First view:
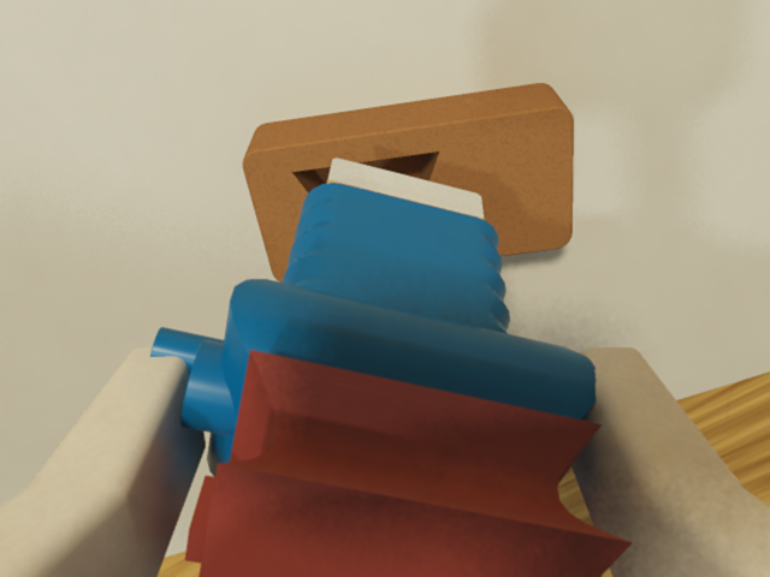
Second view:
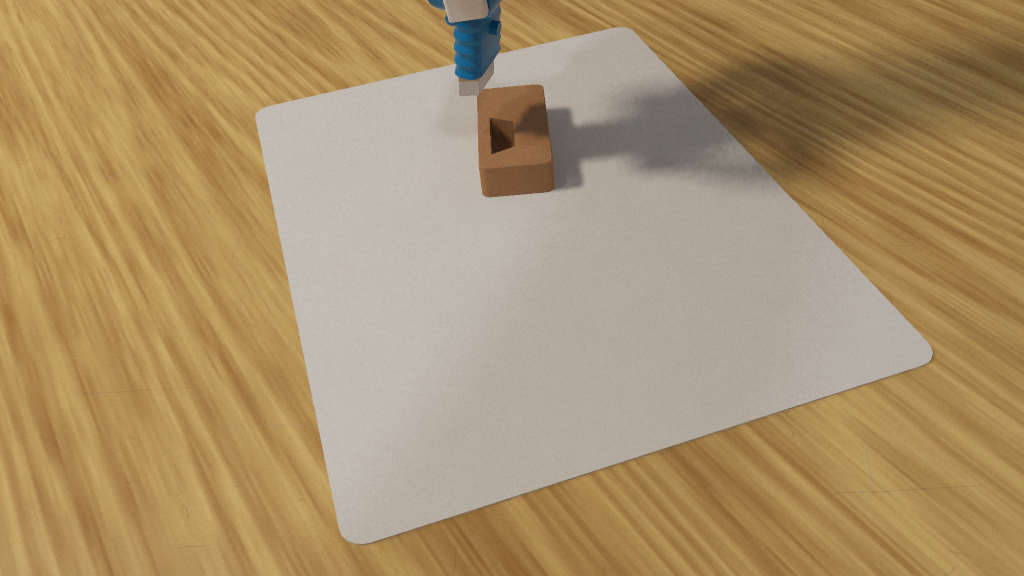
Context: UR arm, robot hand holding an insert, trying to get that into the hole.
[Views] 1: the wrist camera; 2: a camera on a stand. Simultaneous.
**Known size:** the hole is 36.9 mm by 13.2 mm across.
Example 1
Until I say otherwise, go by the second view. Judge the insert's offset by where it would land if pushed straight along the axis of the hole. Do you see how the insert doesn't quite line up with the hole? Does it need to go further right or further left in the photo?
It needs to go further right.
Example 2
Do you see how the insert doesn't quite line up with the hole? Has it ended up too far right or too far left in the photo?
It's ended up too far left.
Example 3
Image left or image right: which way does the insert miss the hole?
Image left
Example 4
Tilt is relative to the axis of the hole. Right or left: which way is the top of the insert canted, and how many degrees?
Right, 5 degrees
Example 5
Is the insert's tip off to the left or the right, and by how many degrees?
The left, 5°
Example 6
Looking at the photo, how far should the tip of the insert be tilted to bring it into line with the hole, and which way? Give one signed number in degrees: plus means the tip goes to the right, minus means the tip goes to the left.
5°
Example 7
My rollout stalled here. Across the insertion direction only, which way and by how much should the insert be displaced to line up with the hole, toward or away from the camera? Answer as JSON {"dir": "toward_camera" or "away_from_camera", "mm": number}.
{"dir": "toward_camera", "mm": 8.8}
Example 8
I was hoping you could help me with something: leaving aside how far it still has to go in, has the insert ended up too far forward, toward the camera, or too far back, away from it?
back
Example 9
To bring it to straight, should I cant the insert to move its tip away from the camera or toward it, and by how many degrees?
Tip toward the camera, 5°
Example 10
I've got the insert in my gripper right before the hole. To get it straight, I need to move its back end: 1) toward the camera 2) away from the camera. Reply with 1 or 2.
2
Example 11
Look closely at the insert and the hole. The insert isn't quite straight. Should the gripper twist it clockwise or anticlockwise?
anticlockwise
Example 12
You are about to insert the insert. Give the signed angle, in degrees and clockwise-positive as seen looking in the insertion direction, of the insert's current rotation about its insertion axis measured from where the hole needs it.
+23°
